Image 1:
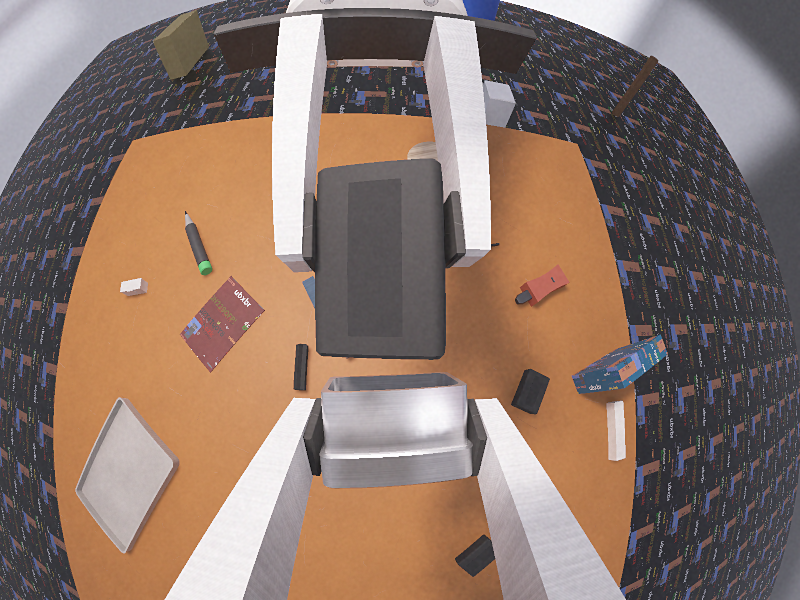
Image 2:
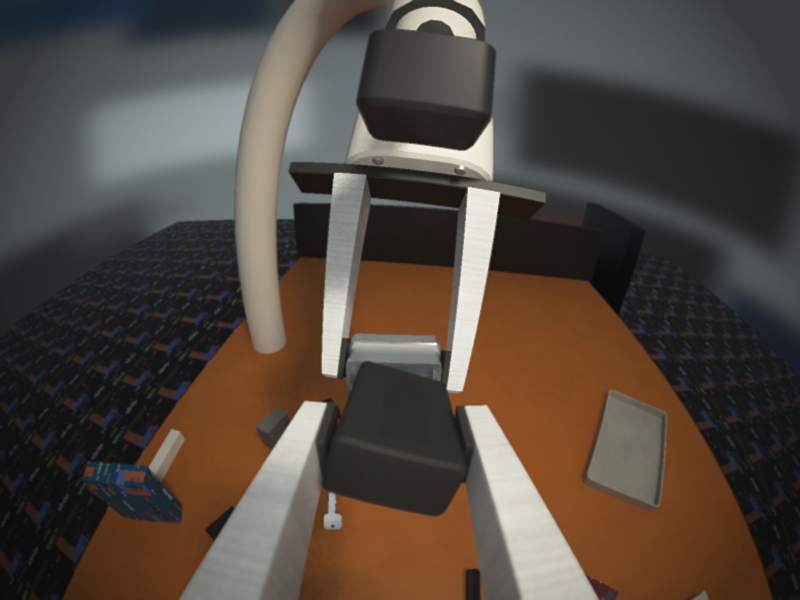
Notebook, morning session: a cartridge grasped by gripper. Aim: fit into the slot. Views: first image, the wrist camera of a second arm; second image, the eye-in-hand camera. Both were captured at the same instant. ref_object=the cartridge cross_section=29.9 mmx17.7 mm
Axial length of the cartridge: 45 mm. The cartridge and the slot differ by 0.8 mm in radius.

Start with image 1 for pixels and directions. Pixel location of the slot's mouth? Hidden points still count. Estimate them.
[391, 381]

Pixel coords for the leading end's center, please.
[383, 352]

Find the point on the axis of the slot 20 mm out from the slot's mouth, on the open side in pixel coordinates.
[389, 304]

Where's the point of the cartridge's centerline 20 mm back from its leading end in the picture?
[382, 270]

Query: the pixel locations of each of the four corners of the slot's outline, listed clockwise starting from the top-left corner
[334, 377], [442, 372], [461, 384], [326, 391]

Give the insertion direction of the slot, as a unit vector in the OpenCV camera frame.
[0.03, 1.00, -0.07]

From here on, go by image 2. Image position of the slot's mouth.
[393, 389]

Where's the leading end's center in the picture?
[398, 393]

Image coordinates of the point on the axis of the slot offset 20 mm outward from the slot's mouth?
[391, 422]

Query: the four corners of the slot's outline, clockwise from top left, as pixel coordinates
[349, 364], [438, 367], [434, 411], [351, 408]

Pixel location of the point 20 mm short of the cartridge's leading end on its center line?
[396, 425]

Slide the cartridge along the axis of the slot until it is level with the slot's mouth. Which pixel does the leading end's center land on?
[398, 381]

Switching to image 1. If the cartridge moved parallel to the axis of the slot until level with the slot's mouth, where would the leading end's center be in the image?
[385, 384]

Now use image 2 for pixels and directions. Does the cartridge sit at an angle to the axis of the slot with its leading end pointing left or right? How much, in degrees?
1° right

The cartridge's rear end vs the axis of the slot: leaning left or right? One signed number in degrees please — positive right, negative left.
-1

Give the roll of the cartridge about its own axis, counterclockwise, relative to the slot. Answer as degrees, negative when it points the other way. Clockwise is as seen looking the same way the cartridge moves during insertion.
-15

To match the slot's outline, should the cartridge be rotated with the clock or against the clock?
against

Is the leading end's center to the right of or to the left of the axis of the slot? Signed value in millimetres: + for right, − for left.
+1.9

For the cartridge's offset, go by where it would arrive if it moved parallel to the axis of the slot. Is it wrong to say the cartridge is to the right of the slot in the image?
No

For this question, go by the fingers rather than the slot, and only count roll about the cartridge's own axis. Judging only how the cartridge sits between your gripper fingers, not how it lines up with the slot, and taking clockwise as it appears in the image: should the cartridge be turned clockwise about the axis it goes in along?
No

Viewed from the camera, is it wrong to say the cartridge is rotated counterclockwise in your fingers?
Yes

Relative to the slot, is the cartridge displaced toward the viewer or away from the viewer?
Toward the viewer

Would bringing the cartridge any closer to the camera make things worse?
Yes

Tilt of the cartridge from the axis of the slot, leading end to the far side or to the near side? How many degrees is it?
5° to the far side

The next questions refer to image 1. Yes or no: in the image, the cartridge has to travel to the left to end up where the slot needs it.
No

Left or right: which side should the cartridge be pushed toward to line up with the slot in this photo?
right
